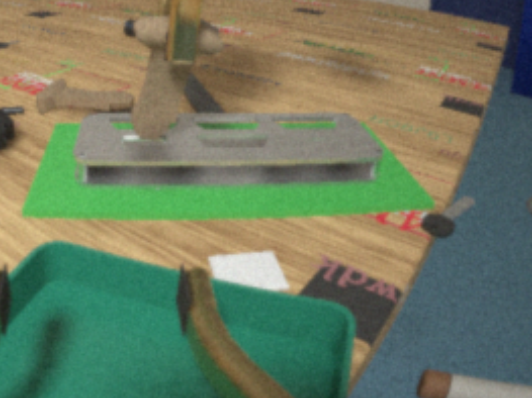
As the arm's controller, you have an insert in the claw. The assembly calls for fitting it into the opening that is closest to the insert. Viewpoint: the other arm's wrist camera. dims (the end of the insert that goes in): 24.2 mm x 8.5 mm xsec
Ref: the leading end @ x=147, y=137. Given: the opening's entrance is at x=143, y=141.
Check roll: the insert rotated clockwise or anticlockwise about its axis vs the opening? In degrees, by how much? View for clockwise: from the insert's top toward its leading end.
Anticlockwise, 10.6 degrees
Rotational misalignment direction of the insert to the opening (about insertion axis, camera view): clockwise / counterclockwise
counterclockwise
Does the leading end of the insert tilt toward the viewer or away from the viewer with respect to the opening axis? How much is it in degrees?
Away, 13.4 degrees
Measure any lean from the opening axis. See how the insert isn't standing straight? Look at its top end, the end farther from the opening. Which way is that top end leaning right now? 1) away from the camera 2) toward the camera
2
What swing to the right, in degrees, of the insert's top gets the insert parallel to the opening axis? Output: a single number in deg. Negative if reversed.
-13.8
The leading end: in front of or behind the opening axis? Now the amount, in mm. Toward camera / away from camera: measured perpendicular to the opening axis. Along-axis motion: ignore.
Can't tell exactly from this view: somewhere between 6.0 mm in front and 6.0 mm behind. I'd look again from closer, or from another side.
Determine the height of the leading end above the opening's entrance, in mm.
1.6 mm
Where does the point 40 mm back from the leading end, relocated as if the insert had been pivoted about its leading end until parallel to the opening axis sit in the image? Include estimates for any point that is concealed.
x=147, y=70
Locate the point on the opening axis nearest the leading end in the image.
x=143, y=138
